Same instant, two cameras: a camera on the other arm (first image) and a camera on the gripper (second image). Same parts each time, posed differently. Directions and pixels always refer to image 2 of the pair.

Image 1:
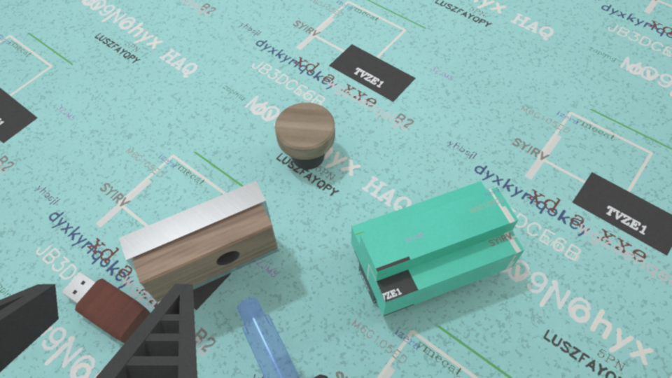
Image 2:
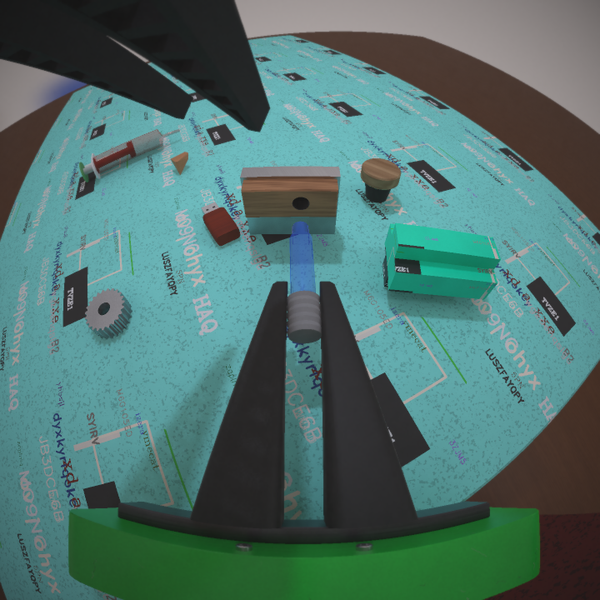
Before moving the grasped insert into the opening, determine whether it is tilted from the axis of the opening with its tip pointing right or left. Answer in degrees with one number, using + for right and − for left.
-2.2
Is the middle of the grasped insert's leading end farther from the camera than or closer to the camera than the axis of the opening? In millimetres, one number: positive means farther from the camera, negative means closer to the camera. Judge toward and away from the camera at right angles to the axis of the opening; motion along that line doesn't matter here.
-2.9
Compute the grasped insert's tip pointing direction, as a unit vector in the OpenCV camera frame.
[-0.04, -0.83, 0.55]
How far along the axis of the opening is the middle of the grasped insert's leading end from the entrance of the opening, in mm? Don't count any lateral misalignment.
22.8 mm

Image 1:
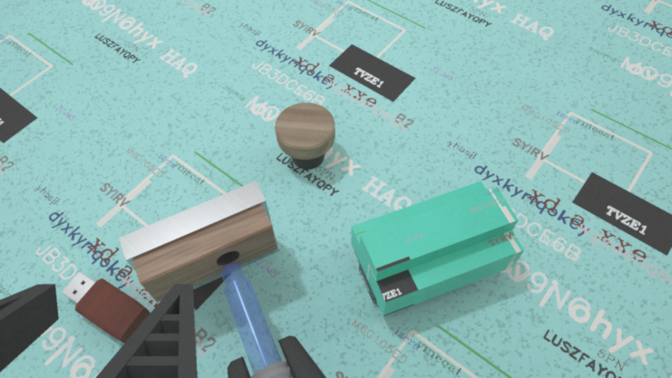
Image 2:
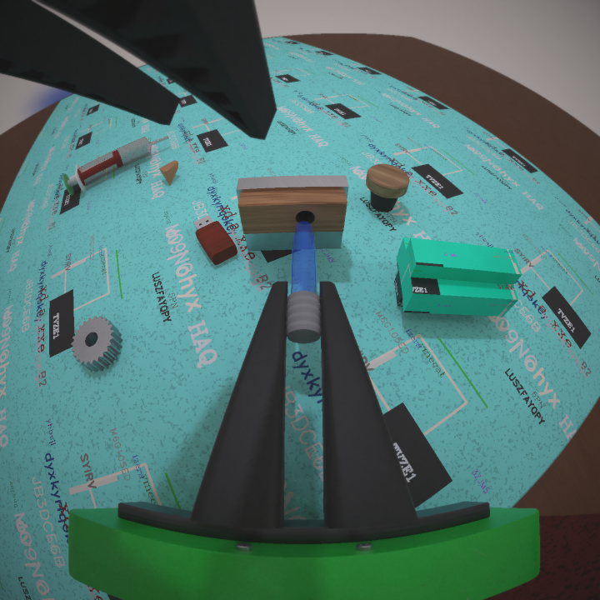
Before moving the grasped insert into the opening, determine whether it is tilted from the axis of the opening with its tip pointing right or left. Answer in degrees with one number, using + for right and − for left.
2.0
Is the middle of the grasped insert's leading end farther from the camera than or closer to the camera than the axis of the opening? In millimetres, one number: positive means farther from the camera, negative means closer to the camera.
4.1
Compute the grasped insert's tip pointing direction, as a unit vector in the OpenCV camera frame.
[0.00, -0.84, 0.55]
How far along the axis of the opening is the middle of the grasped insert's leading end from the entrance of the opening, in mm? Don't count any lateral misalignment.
2.4 mm

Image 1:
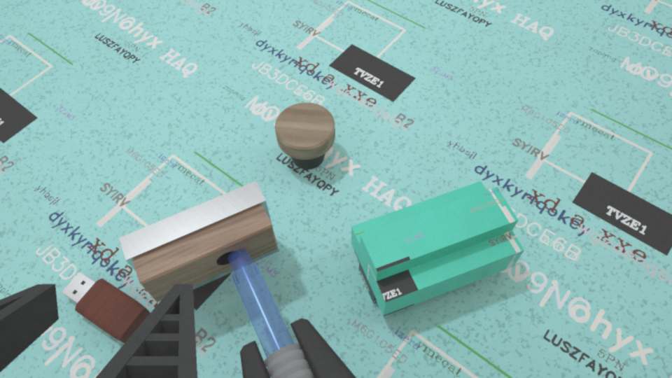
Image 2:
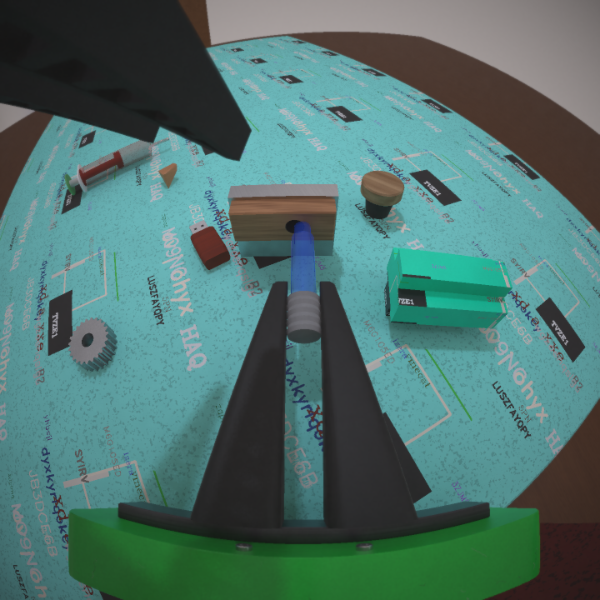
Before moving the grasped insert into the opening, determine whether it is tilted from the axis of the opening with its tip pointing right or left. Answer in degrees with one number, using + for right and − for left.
-0.5
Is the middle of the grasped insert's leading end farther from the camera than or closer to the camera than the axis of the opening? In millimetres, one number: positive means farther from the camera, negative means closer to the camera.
-0.2
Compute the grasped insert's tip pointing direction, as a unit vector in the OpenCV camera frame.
[-0.02, -0.84, 0.55]
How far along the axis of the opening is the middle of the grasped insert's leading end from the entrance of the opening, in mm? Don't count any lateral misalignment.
0.2 mm

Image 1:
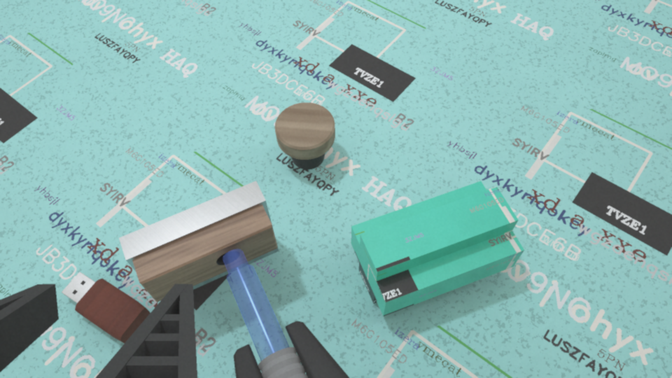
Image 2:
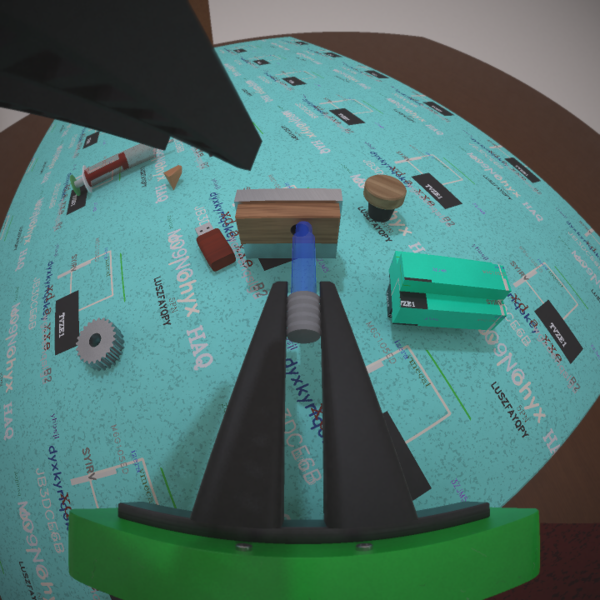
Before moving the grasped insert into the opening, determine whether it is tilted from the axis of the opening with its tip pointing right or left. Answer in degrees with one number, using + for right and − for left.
0.0
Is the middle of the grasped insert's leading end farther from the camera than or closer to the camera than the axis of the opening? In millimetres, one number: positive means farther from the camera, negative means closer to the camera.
-4.5
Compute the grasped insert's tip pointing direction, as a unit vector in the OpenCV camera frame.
[0.00, -0.84, 0.55]
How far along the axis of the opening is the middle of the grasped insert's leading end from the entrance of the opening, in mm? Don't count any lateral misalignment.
1.8 mm

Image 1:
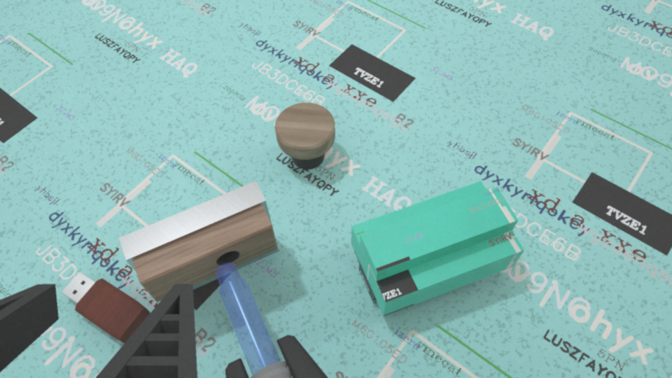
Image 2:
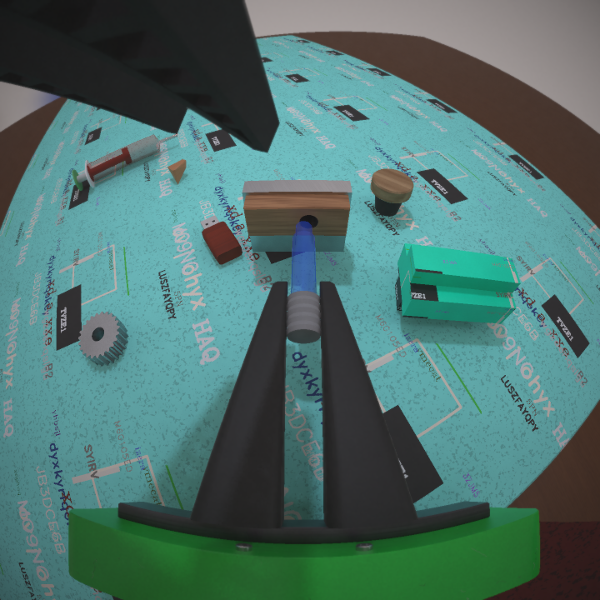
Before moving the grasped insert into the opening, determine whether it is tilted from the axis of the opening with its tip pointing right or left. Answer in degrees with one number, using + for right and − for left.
0.0
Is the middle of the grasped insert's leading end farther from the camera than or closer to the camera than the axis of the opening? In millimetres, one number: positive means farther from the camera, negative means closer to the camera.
0.0
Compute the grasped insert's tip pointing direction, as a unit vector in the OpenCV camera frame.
[0.00, -0.84, 0.55]
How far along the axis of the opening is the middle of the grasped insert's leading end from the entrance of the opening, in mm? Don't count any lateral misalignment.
3.7 mm
